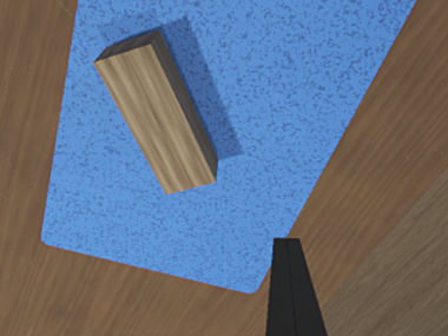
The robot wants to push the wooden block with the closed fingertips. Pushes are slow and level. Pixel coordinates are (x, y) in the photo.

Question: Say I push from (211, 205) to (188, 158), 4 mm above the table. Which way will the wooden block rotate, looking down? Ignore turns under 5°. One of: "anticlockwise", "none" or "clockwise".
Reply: none
